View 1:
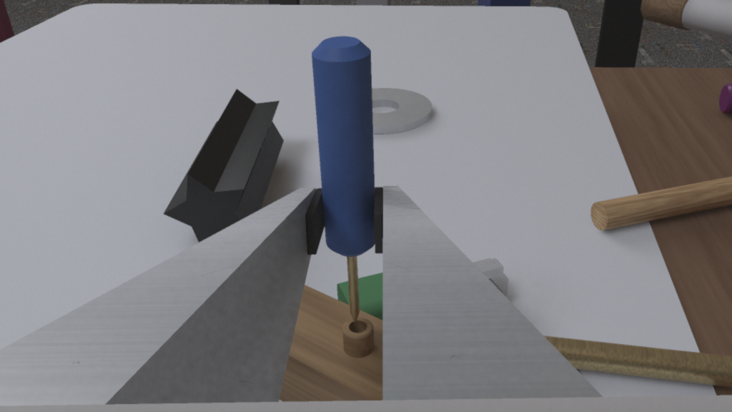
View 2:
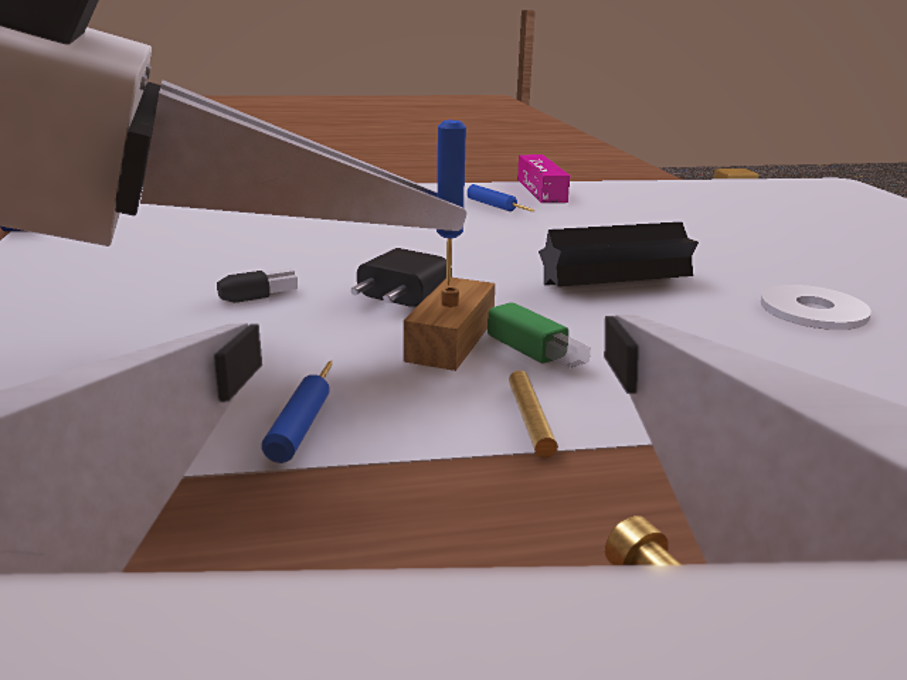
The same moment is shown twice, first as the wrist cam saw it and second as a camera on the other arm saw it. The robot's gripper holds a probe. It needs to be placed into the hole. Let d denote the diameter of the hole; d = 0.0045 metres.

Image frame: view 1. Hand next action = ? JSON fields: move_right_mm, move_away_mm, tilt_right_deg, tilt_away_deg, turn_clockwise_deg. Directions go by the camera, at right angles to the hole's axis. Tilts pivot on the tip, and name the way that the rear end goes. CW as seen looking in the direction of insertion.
{"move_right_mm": 0.6, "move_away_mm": 0.6, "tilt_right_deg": 0, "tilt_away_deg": 0, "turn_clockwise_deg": 0}
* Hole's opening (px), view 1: [357, 326]
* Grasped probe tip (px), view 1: [355, 322]
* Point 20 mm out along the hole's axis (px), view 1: [354, 260]
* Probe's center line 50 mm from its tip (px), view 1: [345, 134]
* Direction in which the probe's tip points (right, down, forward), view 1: [0.03, 0.86, 0.51]
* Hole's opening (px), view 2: [450, 289]
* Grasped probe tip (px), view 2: [448, 285]
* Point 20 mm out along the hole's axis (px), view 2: [451, 245]
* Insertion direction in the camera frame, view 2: [-0.02, 0.91, 0.41]
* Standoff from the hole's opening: 2 mm
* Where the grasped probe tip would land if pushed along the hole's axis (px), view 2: [448, 289]
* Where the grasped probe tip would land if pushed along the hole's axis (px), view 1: [355, 328]
